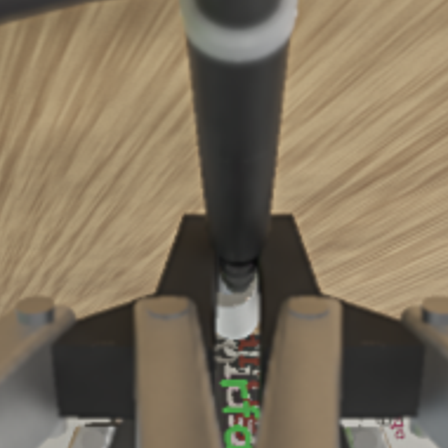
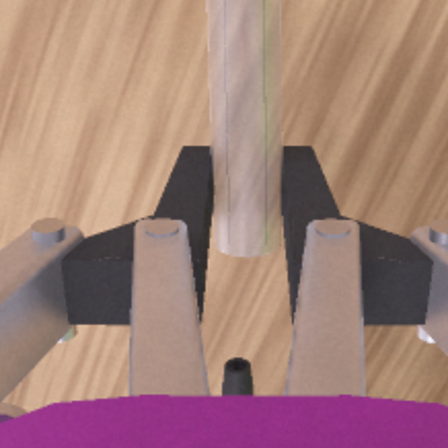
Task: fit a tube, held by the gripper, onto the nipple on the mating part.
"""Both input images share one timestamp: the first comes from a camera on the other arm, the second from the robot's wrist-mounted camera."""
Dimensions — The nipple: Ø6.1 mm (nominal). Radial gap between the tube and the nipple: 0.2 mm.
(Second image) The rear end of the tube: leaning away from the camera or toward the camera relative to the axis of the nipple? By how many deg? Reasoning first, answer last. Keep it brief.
If it were straight, the tube would be seen about 62° from end-on
It's seen about 66° from end-on
Its rear end leans 66 - 62 = 4° away from the camera, so its leading end points toward the camera
Answer: away, 4°
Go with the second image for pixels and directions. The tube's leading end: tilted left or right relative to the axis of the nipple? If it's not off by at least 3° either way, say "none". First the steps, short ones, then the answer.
Leading end at (248, 243)
30 mm back along its center line: (245, 74)
If it were straight, that would be at (248, 76)
The difference has a component of 3.6 px left
At about 6.21 px/mm, that's 3.6 / 6.21 = 0.6 mm
Its rear end leans asin(0.6 / 30) = 1° that way, so its leading end points right
Answer: none
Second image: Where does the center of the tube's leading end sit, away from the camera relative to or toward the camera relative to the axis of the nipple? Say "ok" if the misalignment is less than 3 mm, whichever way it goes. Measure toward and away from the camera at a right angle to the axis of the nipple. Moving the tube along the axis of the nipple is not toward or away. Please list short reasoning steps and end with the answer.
The second image: leading end at (248, 243), nipple at (237, 365)
The first image: leading end at (228, 277), nipple at (238, 279)
Let g be the gap along the axis, d the offset away from the second image's camera, and s the offset to the right in the second image
s ≈ 1.9 mm
In the second image it looks 21.1 mm out along the axis: 0.8 g + 0.6 d - 0.01 s = 21.1
In the first image it looks -0.4 mm out along the axis: 0.25 g - 0.97 d - 0.01 s = -0.4
Solving: g = 21.9 mm, d = 6.0 mm
Answer: away
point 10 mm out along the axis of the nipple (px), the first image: (238, 293)
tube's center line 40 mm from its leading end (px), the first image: (233, 309)
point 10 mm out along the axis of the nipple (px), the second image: (237, 319)
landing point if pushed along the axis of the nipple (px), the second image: (247, 346)
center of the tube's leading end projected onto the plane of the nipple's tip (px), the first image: (227, 245)
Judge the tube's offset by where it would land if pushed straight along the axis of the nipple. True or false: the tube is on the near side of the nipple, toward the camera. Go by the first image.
False
